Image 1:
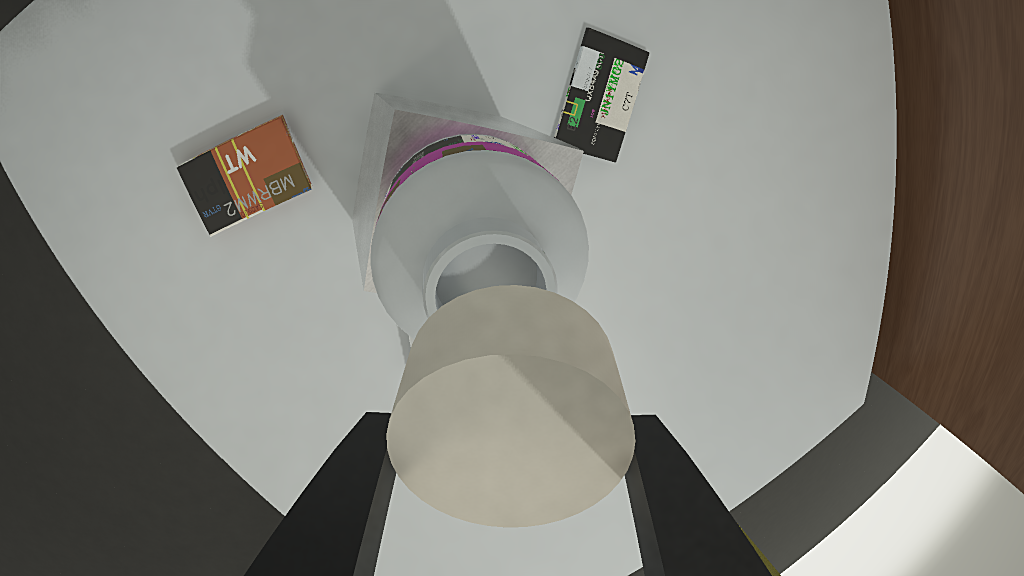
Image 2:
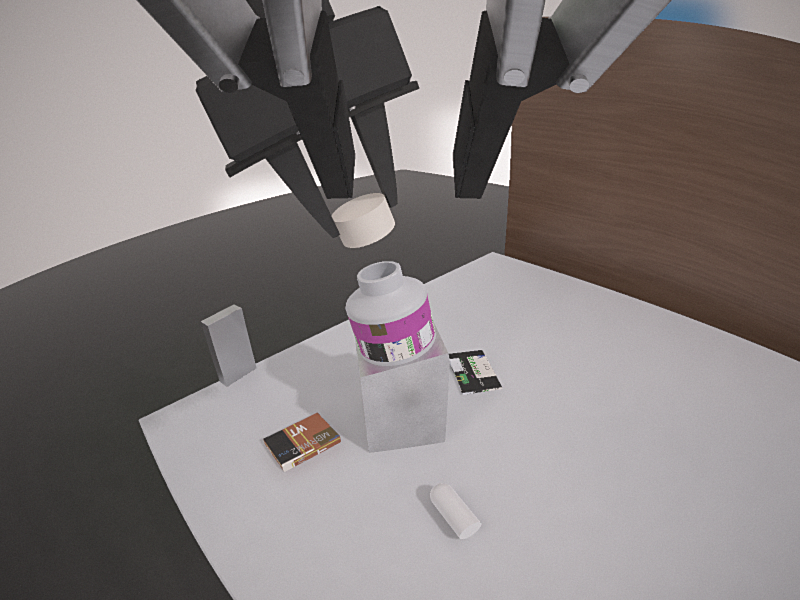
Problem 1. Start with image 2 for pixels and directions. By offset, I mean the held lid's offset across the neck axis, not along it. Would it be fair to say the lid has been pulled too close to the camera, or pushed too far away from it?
pulled

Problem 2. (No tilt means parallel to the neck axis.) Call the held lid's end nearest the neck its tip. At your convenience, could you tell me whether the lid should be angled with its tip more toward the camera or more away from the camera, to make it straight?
Toward

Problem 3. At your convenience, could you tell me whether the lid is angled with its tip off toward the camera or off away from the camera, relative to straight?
Away

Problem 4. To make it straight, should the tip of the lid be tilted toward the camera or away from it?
The tip should be tilted 5° toward the camera.

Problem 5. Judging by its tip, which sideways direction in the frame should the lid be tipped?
Left

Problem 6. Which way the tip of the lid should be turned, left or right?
It should be turned to the left.

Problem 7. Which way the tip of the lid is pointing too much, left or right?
It points too much to the right.
